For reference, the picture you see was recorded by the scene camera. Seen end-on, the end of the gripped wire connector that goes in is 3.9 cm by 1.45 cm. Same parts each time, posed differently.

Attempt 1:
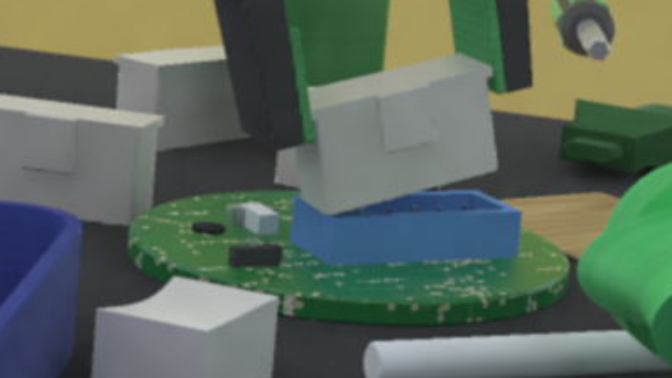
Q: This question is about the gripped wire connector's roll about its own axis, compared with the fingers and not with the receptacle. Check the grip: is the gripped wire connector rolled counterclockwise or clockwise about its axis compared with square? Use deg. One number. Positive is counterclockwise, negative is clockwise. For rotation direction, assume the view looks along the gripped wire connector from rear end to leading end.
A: 0
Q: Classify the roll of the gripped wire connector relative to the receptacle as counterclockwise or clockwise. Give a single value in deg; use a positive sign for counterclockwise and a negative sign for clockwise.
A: -3
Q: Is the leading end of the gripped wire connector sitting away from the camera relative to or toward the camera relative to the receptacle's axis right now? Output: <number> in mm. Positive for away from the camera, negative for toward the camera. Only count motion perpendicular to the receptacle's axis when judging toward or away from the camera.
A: -6
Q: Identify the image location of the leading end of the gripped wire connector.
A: [400, 184]
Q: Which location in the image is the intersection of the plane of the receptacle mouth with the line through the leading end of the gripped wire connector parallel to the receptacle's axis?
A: [398, 209]
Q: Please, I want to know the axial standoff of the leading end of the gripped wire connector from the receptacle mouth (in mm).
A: 5 mm

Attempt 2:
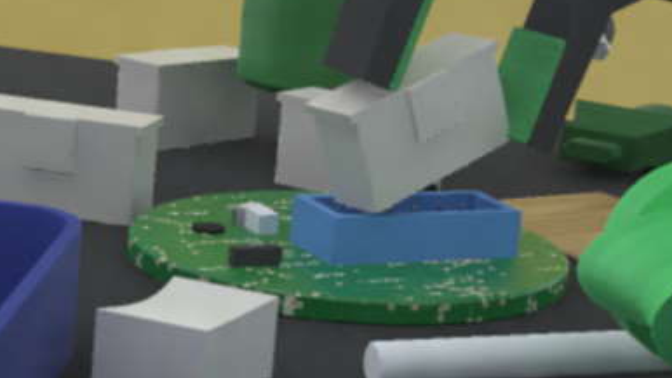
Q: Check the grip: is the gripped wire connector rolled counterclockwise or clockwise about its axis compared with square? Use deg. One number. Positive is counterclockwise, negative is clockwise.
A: 13
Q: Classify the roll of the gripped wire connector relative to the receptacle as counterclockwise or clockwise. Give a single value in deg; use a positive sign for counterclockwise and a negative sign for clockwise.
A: 12
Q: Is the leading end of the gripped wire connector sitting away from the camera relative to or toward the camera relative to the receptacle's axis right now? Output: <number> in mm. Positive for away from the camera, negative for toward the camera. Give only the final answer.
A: 0
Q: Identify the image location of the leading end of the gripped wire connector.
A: [425, 170]
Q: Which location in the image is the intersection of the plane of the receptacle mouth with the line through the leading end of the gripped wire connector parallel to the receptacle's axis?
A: [421, 204]
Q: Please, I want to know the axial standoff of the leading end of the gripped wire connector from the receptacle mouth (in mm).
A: 7 mm

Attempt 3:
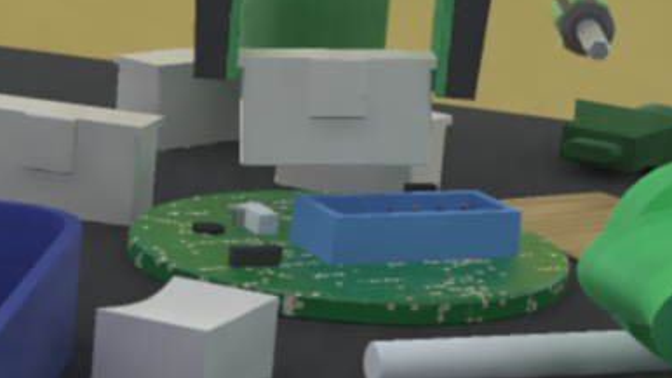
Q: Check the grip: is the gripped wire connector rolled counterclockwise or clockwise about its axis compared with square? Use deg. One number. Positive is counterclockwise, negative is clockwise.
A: 0
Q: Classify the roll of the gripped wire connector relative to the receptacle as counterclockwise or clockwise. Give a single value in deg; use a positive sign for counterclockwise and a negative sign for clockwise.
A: -24
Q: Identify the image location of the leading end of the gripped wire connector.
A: [335, 159]
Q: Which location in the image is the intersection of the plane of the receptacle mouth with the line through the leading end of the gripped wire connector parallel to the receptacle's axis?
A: [331, 195]
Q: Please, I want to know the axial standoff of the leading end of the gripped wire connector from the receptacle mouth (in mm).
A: 8 mm

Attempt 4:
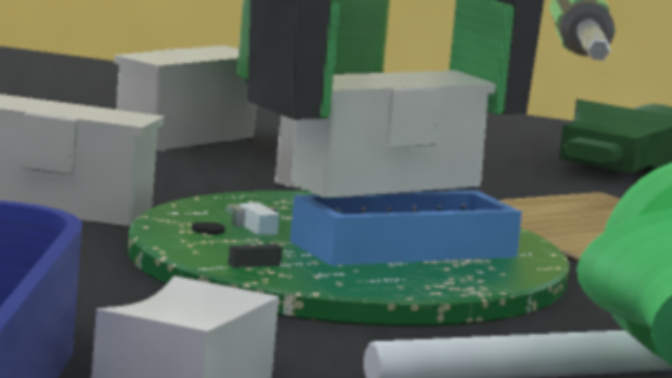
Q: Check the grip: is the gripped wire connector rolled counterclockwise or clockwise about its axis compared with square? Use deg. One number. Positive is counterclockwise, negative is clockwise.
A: 0
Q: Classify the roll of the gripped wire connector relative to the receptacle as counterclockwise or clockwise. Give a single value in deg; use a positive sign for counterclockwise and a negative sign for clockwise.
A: 5
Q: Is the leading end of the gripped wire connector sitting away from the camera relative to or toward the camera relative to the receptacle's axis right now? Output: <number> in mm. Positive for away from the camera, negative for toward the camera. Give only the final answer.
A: 1
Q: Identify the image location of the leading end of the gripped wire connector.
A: [387, 184]
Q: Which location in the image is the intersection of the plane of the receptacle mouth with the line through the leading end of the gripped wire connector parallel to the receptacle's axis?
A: [385, 200]
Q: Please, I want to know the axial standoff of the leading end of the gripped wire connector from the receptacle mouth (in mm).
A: 3 mm
